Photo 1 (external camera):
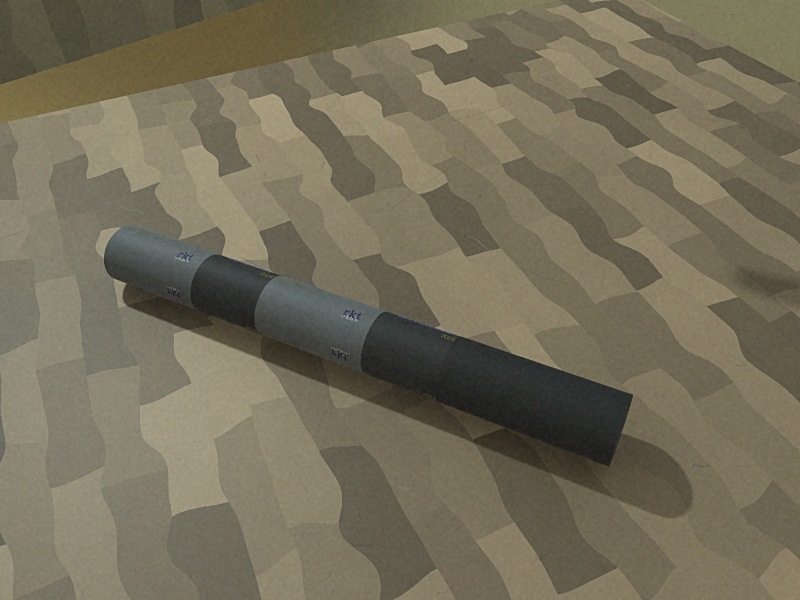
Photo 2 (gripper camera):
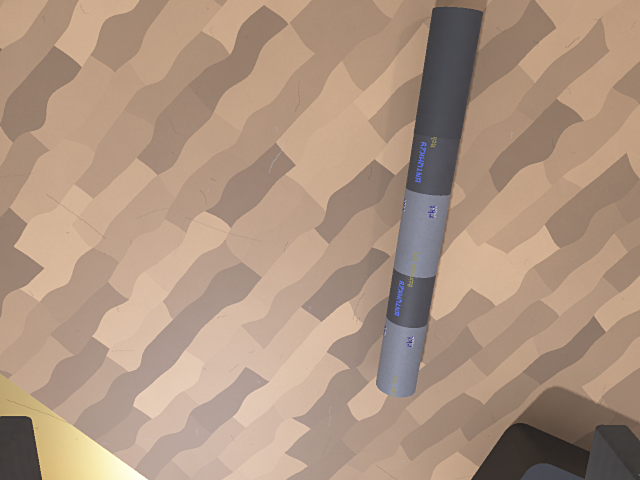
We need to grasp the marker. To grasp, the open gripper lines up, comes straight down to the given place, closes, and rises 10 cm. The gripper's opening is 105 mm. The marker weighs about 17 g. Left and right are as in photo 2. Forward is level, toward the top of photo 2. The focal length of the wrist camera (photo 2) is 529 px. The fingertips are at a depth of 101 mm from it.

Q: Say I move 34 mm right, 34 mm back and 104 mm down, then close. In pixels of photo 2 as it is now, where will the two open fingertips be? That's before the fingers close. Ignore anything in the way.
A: (269, 343) and (532, 347)

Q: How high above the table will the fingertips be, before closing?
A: 5 mm

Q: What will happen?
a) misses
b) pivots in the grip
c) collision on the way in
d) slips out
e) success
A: e

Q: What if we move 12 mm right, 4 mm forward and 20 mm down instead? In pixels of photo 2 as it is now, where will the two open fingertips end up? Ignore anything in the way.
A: (136, 376) and (601, 384)

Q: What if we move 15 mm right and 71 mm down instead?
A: (197, 299) and (526, 304)

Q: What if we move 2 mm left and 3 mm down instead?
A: (39, 439) and (572, 447)
